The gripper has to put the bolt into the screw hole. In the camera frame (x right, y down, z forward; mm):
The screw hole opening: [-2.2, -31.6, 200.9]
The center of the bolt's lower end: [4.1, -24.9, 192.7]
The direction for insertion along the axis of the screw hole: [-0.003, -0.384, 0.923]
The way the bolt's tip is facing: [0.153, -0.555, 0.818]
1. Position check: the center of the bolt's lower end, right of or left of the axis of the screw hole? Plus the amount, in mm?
right, 6.2 mm
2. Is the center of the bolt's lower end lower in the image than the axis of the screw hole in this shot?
yes
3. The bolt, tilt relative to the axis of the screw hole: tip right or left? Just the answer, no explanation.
right
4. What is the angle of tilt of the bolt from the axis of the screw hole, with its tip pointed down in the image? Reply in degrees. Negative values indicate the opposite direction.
-11
